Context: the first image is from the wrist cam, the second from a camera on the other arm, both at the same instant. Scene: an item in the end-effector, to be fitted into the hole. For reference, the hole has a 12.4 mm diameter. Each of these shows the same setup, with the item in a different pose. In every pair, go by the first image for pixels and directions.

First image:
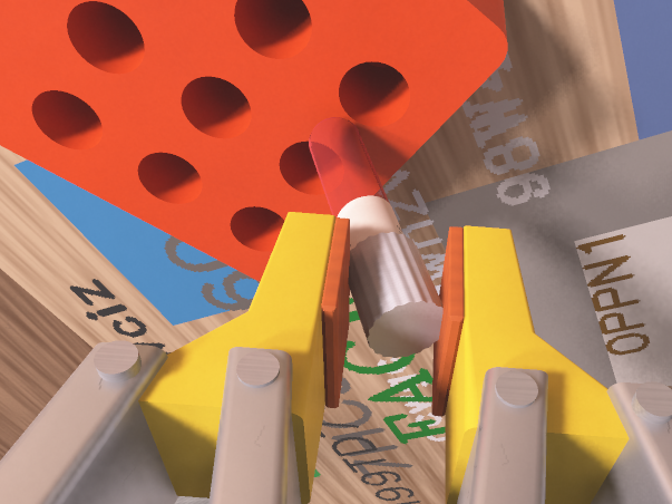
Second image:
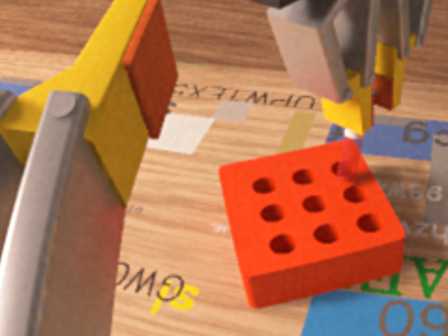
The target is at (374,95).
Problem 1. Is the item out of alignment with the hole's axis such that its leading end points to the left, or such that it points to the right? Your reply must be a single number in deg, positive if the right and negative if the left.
-19
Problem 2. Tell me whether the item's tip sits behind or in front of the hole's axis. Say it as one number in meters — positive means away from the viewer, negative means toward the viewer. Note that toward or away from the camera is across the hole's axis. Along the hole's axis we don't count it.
0.008
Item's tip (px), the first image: (333,137)
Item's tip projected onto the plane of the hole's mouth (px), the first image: (334,129)
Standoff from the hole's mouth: 0.002 m

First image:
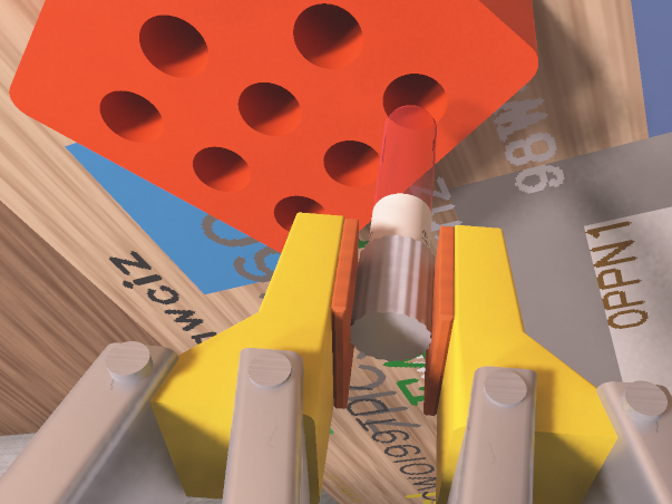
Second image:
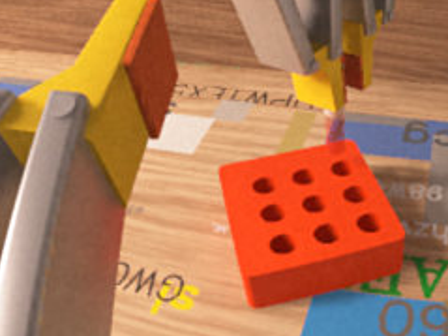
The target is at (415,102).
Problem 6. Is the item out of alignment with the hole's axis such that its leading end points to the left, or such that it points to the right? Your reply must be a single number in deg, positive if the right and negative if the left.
1
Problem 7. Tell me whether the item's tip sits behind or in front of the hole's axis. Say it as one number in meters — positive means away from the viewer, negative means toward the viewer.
-0.003
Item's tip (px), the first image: (411,125)
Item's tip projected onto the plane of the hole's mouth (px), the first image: (413,87)
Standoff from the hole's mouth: 0.011 m

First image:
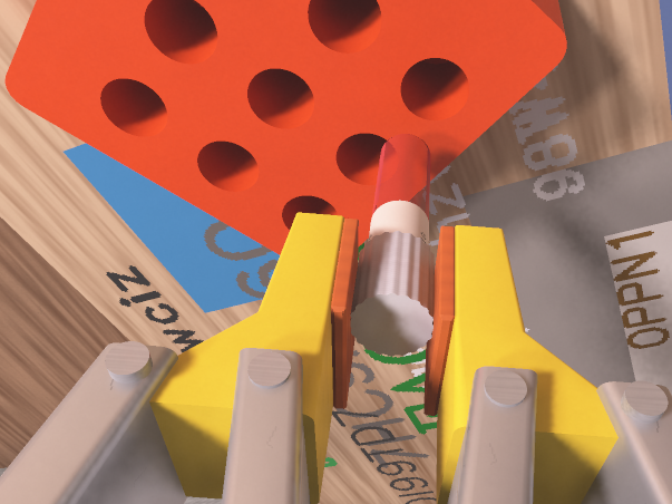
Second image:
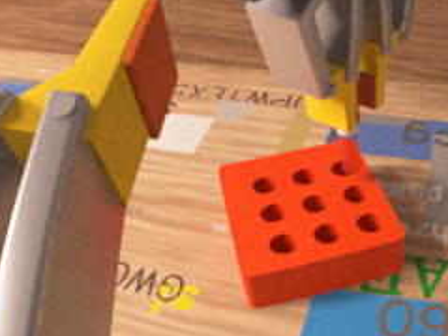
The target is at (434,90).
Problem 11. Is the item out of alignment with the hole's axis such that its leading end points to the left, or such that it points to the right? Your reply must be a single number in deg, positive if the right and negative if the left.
0
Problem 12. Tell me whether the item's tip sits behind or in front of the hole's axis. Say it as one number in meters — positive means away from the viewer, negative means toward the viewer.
0.009
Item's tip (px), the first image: (405,154)
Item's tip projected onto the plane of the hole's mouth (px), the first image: (407,133)
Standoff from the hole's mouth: 0.007 m

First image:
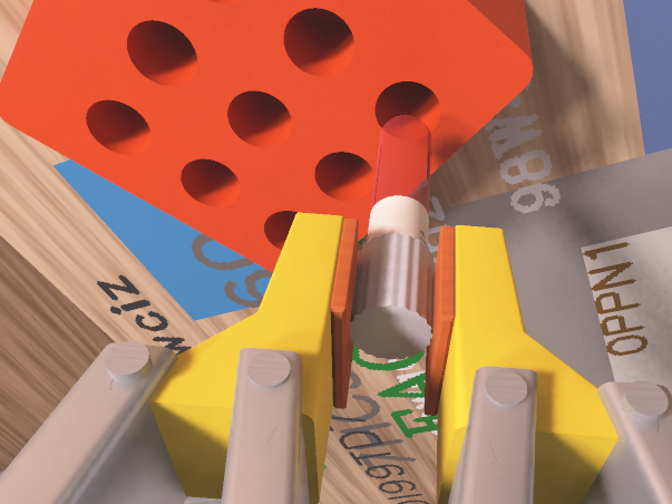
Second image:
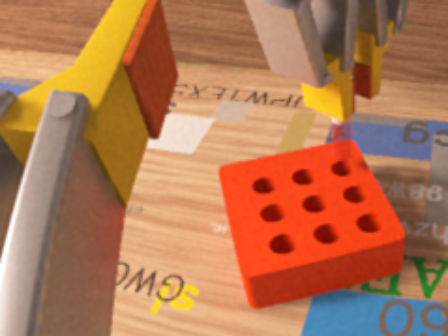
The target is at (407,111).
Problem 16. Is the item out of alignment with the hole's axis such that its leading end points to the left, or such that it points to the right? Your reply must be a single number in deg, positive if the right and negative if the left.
0
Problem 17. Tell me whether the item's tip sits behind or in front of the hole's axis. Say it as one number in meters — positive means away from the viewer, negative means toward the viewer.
0.000
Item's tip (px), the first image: (405,135)
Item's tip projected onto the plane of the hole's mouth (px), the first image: (407,111)
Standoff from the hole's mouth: 0.008 m
